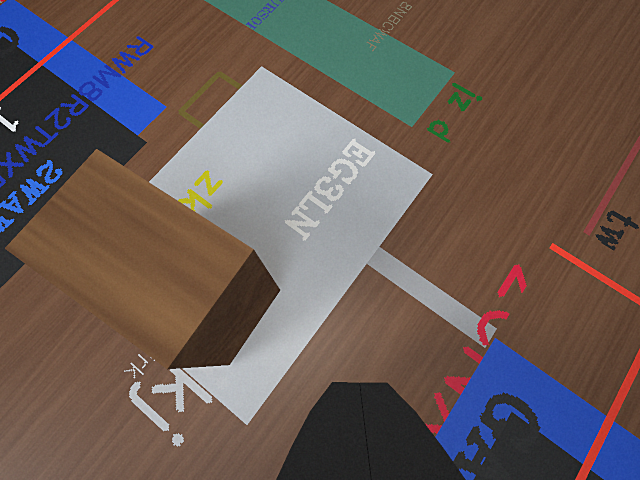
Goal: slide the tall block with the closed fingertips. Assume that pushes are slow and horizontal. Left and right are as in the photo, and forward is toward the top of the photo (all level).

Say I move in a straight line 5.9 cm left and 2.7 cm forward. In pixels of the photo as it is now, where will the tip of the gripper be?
[176, 309]

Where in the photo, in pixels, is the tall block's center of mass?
[173, 274]

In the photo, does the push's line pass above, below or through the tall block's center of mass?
Below it

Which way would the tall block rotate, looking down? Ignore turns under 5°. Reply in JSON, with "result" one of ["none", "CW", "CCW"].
{"result": "CW"}
